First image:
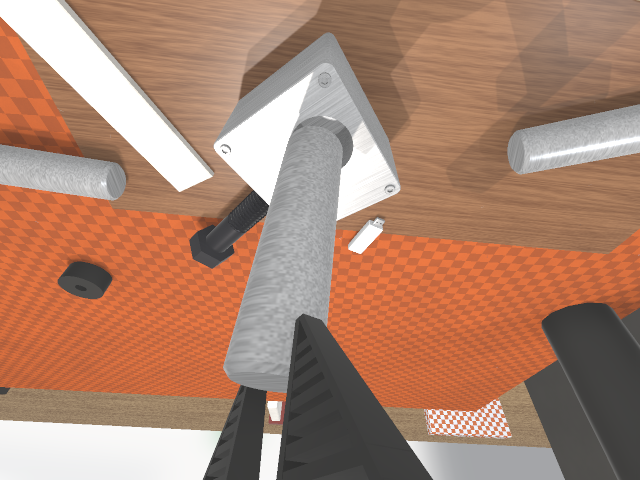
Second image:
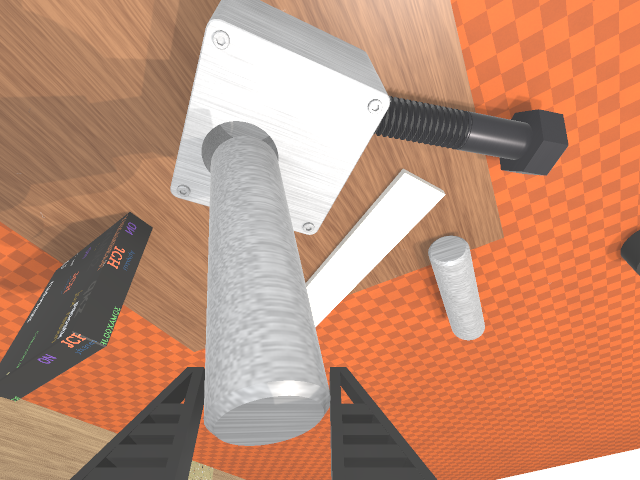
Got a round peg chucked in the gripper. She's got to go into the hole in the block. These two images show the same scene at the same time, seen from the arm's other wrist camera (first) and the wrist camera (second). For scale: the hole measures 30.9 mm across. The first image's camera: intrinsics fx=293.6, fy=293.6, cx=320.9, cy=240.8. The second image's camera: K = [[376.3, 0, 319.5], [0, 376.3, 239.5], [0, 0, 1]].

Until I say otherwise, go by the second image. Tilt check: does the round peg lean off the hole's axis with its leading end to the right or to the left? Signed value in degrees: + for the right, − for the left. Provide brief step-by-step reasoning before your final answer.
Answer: Leading end at (245, 164)
50 mm back along its center line: (253, 246)
If it were straight, that would be at (232, 248)
The difference has a component of 19.7 px to the right
At about 3.25 px/mm, that's 19.7 / 3.25 = 6.1 mm
Its back end leans asin(6.1 / 50) = 7° that way, so its leading end points to the left
Final answer: -7

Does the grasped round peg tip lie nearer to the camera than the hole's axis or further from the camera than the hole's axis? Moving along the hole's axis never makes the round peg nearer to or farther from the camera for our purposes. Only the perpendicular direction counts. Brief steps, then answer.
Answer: The second image: leading end at (245, 164), hole at (240, 156)
The first image: leading end at (315, 149), hole at (321, 147)
Let g be the gap along the axis, d the offset away from the second image's camera, and s the offset to the right in the second image
s ≈ 2.2 mm
In the second image it looks 2.5 mm out along the axis: 0.52 g + 0.86 d - 0.01 s = 2.5
In the first image it looks 0.9 mm out along the axis: 0.48 g - 0.61 d + 0.63 s = 0.9
Solving: g = 1.5 mm, d = 2.0 mm
Final answer: further

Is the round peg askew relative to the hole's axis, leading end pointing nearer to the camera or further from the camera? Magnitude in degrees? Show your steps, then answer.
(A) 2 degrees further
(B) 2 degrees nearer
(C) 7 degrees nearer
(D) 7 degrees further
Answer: Leading end at (245, 164)
50 mm back along its center line: (253, 246)
If it were straight, that would be at (232, 248)
The difference has a component of 4.3 px nearer to the camera
At about 2.29 px/mm, that's 4.3 / 2.29 = 1.9 mm
Its back end leans asin(1.9 / 50) = 2° that way, so its leading end points further from the camera
Final answer: A

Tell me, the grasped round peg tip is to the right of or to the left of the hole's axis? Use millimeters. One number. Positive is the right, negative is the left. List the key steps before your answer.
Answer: Leading end at (245, 164), hole at (240, 156)
Gap along the axis ≈ 1.6 mm
Pushed straight in, it lands at (245, 162)
Its miss has a component of 5.5 px to the right
Scale that way ≈ 2.5 px/mm
Offset = 5.5 / 2.5 = 2.2 mm
Final answer: 2.2
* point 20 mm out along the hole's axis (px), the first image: (319, 170)
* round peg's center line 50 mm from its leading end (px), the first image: (300, 228)
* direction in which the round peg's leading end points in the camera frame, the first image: [0.10, -0.79, 0.60]
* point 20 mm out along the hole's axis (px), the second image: (235, 184)
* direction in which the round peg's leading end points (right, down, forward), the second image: [-0.20, -0.66, 0.72]
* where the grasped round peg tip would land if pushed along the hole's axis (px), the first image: (315, 147)
